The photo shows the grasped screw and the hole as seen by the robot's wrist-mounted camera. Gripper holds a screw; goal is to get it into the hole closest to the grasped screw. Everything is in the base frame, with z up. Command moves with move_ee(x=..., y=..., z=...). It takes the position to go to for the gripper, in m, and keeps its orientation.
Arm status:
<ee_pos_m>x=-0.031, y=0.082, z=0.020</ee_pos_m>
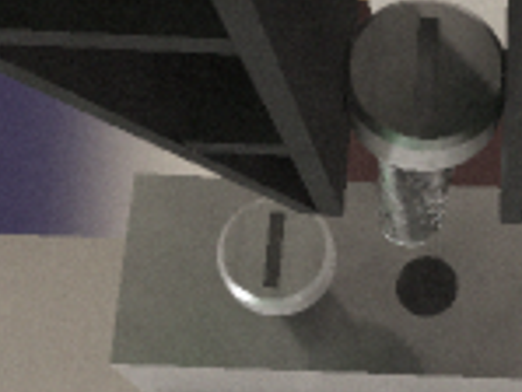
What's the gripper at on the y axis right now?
0.082

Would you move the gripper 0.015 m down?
move_ee(x=-0.031, y=0.082, z=0.005)
